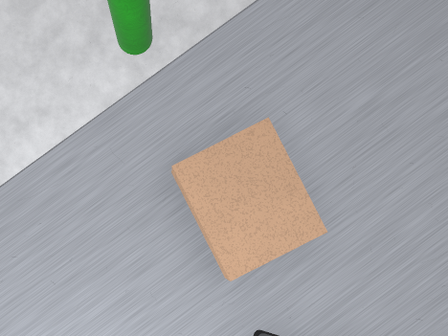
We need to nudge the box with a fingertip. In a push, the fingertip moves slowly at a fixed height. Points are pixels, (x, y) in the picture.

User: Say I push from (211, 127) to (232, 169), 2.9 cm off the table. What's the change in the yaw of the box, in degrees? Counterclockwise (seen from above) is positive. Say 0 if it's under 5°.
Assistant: 0
